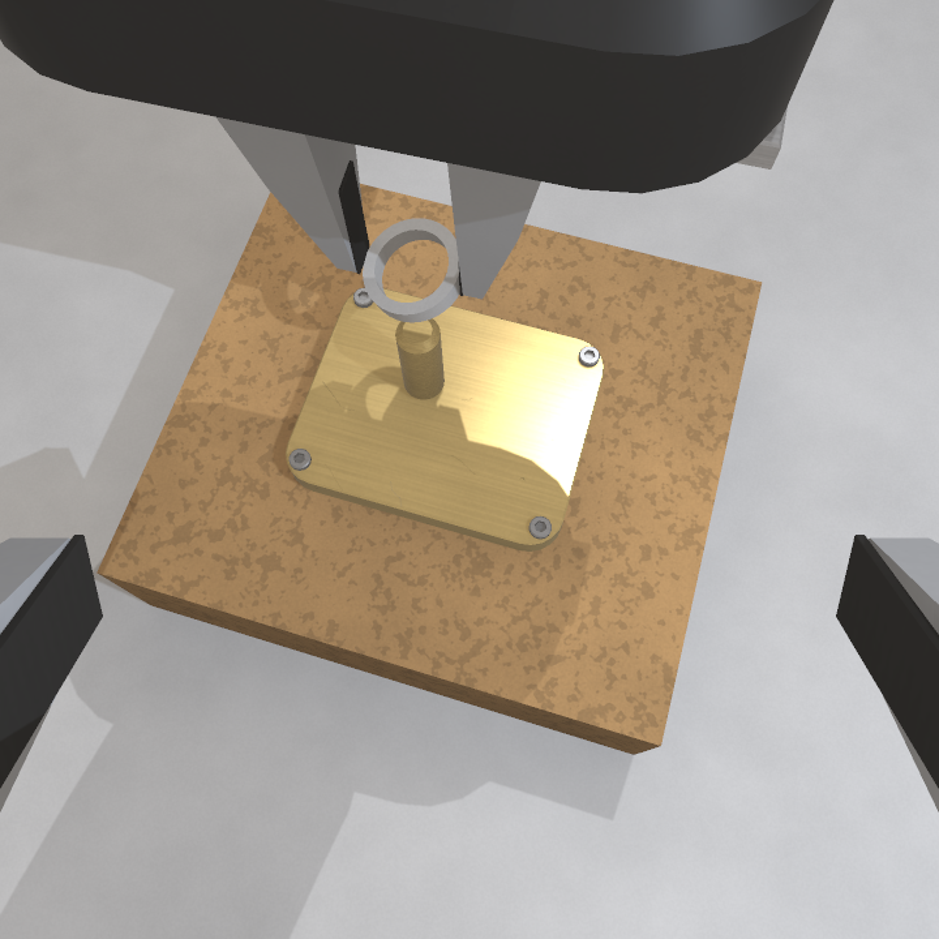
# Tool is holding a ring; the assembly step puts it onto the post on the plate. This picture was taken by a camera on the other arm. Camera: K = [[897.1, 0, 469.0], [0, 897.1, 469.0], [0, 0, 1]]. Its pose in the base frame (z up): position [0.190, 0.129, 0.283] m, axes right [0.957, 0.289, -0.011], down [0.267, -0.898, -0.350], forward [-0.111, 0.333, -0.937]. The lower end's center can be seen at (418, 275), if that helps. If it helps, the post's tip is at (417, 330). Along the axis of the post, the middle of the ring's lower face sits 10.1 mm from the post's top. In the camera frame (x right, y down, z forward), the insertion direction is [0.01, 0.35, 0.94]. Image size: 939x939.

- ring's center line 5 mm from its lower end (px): (411, 266)
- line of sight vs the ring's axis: 30°
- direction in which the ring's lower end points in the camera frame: [0.26, 0.21, 0.94]
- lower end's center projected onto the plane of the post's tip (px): (420, 296)
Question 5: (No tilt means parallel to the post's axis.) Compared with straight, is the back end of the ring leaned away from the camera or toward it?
Toward the camera
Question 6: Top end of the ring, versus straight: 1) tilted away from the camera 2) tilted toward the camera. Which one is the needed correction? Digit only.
1
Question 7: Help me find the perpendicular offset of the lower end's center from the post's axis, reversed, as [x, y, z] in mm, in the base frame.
[2.2, -9.4, 0.0]
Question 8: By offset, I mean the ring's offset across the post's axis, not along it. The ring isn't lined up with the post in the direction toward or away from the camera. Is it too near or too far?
Too far
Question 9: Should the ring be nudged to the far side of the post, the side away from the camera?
No
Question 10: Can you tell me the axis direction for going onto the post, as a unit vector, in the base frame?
[0.00, 0.00, -1.00]
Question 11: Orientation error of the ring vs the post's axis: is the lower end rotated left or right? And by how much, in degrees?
right, 15°
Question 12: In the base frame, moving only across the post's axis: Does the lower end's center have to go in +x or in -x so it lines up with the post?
+x
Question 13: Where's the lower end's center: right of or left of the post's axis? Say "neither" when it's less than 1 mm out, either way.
right
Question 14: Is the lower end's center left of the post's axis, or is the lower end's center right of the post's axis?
right
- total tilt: 16°
